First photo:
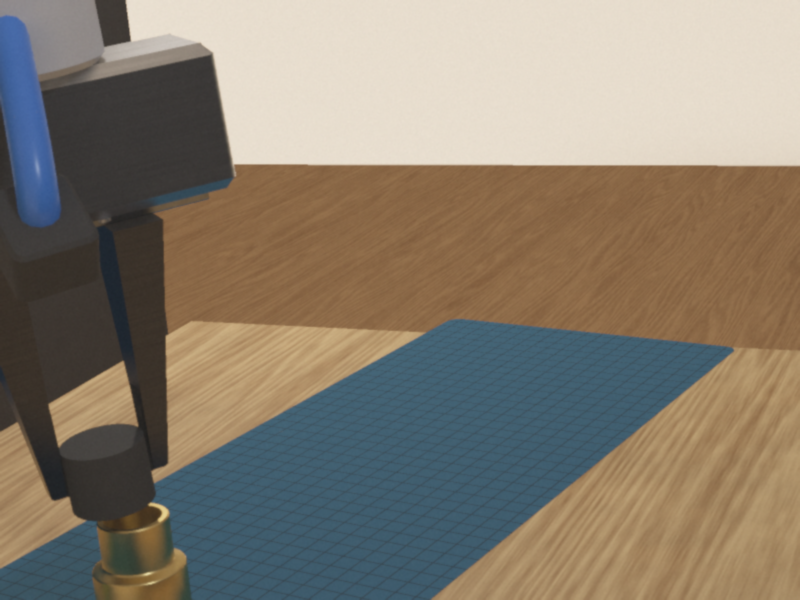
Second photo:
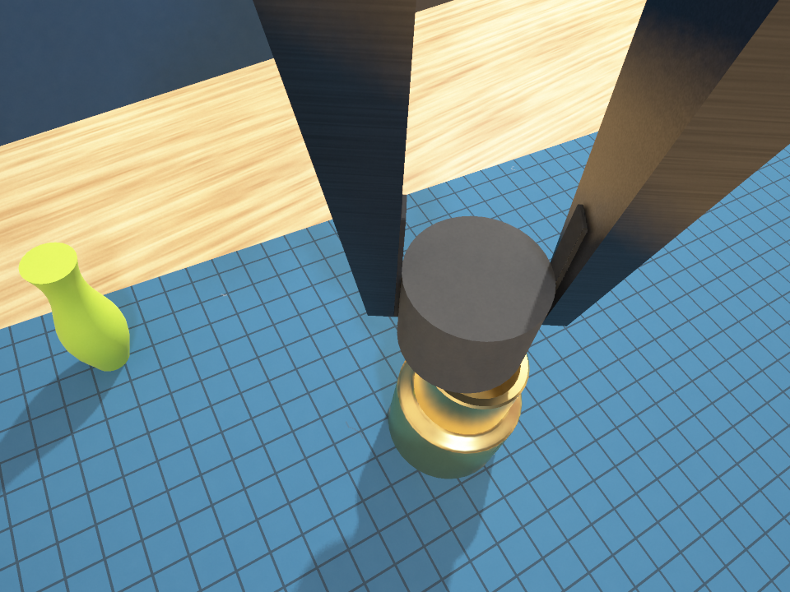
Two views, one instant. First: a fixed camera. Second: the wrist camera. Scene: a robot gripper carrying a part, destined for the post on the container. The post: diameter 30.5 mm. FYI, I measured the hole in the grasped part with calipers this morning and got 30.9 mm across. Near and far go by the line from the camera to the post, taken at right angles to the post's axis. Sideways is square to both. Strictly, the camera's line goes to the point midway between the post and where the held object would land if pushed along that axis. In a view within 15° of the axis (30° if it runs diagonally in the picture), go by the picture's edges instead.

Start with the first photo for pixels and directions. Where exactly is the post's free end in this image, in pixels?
[132, 516]
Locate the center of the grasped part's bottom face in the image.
[114, 501]
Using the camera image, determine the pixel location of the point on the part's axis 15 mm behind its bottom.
[107, 469]
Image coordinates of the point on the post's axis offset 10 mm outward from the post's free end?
[129, 494]
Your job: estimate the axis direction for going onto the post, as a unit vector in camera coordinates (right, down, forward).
[0.08, 0.96, 0.27]
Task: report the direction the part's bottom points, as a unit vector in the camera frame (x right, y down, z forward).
[0.14, 0.94, 0.32]
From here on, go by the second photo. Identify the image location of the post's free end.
[477, 357]
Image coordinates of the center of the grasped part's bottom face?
[461, 333]
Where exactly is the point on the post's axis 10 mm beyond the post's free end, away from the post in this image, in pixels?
[486, 339]
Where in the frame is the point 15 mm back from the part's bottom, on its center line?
[469, 304]
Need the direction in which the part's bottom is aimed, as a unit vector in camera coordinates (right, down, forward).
[-0.04, 0.55, 0.84]
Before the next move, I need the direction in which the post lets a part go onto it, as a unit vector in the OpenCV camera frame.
[-0.11, 0.56, 0.82]
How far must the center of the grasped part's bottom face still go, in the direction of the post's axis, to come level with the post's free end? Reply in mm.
7.5 mm
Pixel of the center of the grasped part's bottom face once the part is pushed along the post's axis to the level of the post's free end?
[455, 346]
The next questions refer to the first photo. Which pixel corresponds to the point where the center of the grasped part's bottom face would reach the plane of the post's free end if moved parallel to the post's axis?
[116, 518]
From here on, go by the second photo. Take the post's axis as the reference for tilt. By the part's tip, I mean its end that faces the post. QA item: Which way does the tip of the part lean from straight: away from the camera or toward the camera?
The tip leans 3° away from the camera.
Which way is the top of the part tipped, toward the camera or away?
toward
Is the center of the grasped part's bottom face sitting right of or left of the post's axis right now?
left
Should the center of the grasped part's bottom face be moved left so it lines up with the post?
no
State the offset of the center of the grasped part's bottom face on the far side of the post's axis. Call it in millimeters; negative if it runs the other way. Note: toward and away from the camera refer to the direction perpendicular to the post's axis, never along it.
0.1
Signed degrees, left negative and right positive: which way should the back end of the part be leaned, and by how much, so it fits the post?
+4°
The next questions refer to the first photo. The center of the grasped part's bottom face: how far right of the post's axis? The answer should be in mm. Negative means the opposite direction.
-6.6
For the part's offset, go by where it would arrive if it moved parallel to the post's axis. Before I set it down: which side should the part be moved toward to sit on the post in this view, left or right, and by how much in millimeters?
Right, 6.6 millimeters
